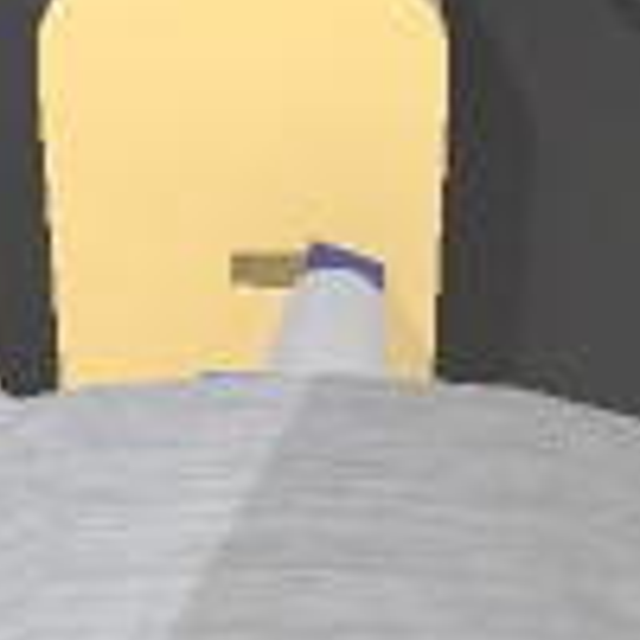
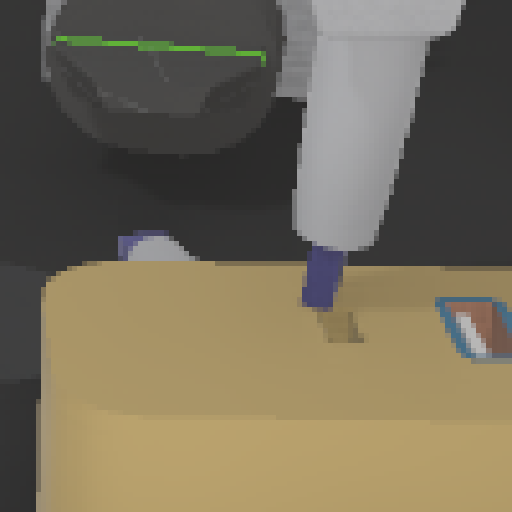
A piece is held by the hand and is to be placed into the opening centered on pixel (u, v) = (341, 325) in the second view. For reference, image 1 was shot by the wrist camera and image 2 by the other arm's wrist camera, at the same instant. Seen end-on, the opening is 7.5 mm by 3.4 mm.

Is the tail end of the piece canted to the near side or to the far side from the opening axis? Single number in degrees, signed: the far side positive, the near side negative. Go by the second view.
-4

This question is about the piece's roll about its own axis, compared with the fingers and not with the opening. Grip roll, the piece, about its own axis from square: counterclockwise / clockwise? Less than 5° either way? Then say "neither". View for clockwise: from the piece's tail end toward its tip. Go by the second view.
Clockwise

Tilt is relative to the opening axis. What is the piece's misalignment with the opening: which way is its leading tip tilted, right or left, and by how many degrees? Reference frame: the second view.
Left, 7 degrees

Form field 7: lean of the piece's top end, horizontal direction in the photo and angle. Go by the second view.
Right, 7°

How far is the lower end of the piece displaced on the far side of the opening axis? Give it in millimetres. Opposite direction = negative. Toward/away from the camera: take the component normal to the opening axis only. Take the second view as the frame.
6

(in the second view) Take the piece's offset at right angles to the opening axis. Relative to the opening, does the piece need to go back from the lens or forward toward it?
Forward toward the lens, 6 mm.

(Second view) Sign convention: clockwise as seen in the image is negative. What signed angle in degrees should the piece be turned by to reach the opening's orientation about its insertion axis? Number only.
18
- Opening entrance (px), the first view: [274, 271]
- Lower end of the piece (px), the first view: [343, 264]
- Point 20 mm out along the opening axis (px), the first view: [269, 380]
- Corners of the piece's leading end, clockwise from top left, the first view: [312, 238], [385, 263], [374, 289], [301, 265]
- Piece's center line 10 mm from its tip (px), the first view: [333, 325]
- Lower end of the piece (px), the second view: [320, 293]
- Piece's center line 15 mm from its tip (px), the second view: [348, 158]
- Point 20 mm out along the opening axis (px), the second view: [357, 130]
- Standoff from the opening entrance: 1 mm
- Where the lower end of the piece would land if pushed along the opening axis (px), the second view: [320, 298]
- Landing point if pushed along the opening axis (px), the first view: [343, 261]
